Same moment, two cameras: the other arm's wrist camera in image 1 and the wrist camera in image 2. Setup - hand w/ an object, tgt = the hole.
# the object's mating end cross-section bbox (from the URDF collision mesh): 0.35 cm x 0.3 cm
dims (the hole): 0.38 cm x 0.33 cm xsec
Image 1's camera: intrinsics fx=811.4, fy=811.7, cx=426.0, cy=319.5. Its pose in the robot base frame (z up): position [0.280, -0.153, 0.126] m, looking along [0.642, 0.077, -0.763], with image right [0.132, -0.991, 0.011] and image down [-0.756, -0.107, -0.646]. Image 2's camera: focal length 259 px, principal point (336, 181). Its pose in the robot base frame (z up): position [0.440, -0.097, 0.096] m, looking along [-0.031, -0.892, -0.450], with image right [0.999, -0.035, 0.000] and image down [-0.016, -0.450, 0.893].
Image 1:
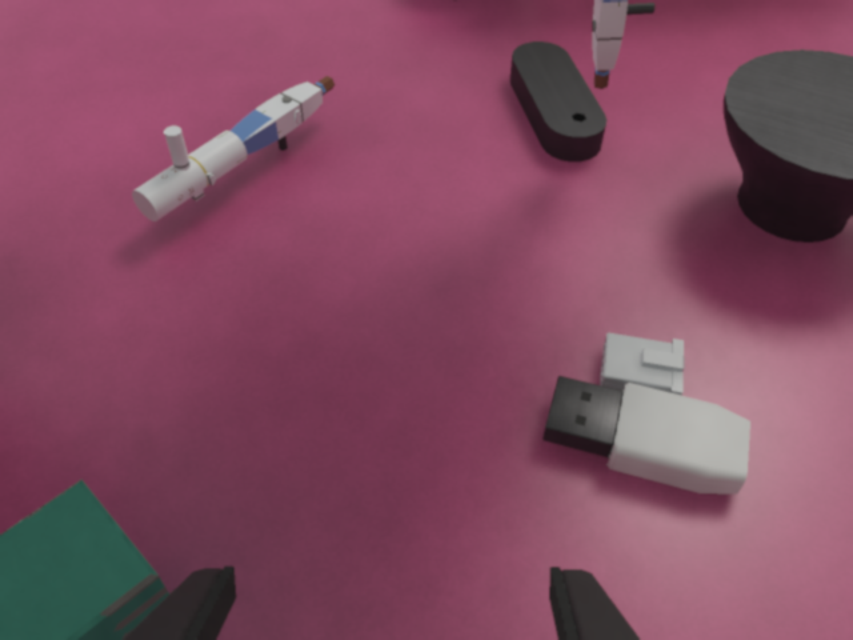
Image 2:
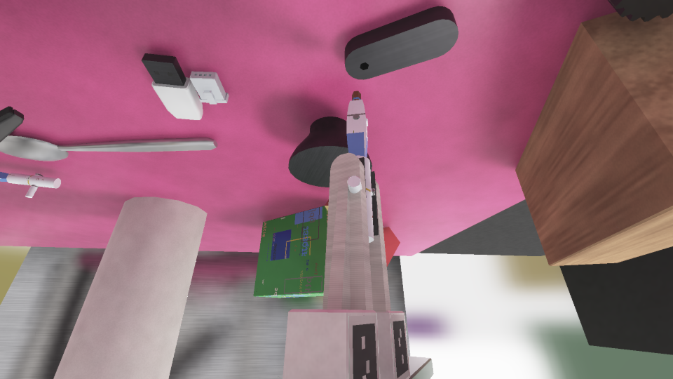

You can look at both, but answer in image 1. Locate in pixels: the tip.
(600, 85)
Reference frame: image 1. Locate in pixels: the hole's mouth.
(579, 117)
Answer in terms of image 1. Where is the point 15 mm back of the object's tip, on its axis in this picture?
(608, 25)
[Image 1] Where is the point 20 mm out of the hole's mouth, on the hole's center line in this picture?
(592, 42)
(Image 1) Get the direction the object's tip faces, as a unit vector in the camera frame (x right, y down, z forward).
[0.06, 0.63, 0.77]
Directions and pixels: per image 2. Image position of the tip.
(356, 93)
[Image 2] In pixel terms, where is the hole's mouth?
(364, 66)
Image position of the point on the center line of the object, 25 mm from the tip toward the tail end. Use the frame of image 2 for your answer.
(357, 144)
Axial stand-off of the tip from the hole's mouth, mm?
12 mm
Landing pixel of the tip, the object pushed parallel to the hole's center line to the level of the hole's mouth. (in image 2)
(355, 73)
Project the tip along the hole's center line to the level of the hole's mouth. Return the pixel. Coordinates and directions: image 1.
(592, 127)
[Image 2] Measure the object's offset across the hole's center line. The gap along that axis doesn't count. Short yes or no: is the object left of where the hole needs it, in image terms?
Yes
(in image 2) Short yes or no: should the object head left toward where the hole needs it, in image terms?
No
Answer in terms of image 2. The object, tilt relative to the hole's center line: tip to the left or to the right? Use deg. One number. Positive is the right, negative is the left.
0.9
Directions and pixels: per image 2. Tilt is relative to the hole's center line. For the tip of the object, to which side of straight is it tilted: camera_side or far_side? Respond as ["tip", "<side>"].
["tip", "far_side"]
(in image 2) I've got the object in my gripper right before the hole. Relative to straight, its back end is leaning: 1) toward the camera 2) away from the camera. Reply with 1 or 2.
1
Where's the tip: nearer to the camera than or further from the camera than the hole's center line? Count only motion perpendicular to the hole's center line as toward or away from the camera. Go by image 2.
Further
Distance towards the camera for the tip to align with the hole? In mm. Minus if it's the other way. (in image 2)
3
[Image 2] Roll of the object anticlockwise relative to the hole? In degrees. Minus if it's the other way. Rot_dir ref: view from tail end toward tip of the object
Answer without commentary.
-12.0
